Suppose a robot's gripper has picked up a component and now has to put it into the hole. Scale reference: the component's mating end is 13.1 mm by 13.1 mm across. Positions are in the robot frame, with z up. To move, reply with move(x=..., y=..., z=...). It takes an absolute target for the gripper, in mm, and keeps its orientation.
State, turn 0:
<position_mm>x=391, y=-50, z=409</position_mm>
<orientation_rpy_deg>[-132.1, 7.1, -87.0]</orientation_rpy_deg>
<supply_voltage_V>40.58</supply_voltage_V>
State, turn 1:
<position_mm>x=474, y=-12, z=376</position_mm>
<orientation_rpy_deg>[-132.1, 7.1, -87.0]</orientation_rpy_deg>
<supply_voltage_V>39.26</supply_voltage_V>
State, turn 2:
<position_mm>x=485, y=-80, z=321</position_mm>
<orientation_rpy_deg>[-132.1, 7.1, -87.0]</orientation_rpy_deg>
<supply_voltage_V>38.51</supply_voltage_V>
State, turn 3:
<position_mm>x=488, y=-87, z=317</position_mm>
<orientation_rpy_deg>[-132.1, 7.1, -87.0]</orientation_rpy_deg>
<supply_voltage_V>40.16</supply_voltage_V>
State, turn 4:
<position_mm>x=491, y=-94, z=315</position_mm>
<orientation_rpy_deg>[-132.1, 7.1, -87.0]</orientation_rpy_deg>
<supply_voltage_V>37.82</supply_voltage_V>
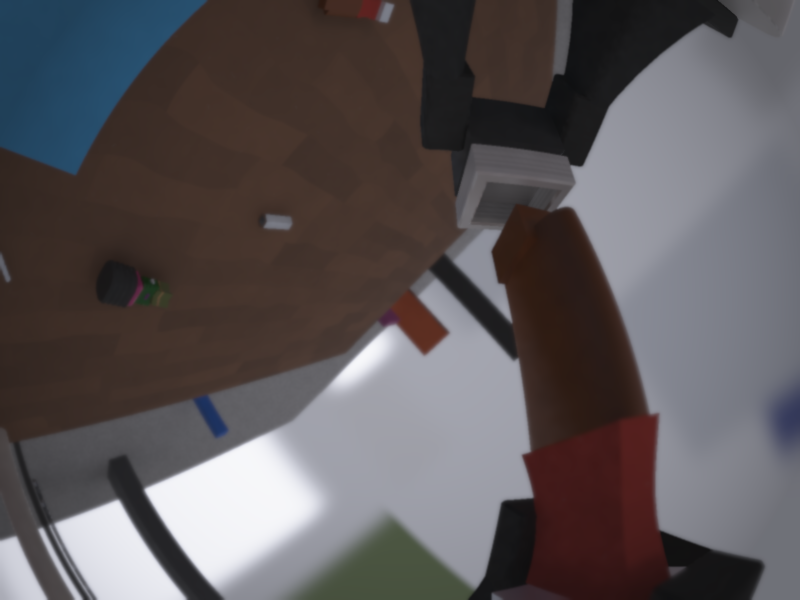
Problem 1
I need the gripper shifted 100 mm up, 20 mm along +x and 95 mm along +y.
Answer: move(x=511, y=1, z=415)

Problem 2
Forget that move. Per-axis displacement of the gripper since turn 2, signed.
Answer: x=6, y=-14, z=-6
